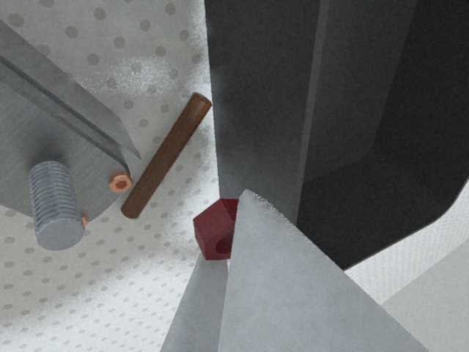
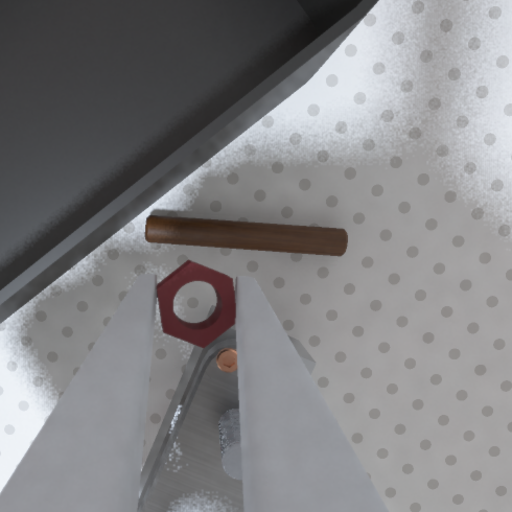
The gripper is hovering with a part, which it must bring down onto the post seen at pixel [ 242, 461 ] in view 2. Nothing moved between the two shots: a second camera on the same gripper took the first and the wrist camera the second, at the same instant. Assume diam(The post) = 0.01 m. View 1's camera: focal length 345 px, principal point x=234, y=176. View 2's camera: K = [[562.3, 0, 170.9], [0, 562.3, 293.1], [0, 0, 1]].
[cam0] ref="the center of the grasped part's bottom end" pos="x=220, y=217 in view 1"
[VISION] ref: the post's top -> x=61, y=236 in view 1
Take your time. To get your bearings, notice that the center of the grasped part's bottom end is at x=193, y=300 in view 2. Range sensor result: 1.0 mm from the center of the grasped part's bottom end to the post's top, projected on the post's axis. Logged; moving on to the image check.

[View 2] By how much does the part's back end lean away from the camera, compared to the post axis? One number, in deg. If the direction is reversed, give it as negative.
-0.8

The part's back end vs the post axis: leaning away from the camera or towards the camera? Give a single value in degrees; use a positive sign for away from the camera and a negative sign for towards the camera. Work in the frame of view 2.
-0.8

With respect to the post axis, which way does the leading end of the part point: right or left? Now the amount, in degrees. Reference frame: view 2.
6.0 degrees left

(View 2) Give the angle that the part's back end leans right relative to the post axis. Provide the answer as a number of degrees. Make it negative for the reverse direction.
6.0

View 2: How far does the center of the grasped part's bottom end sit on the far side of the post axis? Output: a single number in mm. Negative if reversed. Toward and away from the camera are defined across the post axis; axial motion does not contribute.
-40
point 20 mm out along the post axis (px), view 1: x=76, y=313
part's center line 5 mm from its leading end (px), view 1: x=227, y=231
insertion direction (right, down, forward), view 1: [-0.47, -0.59, 0.66]
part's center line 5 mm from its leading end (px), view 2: x=196, y=303
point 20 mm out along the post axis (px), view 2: x=250, y=506
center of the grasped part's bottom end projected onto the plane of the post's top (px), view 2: x=193, y=299
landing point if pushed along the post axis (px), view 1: x=218, y=215
